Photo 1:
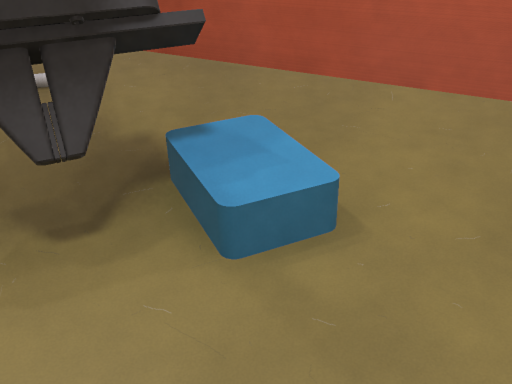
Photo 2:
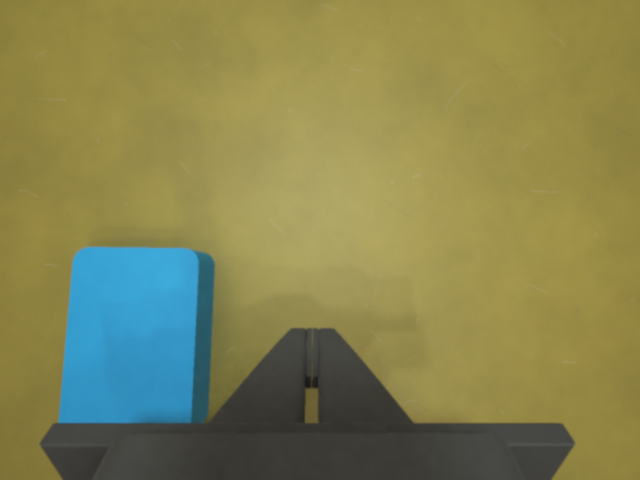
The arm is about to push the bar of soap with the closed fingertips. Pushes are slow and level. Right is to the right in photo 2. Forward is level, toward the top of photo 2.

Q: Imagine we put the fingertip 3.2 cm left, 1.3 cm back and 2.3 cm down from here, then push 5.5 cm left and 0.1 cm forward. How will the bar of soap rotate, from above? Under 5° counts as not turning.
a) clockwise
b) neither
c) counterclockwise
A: a
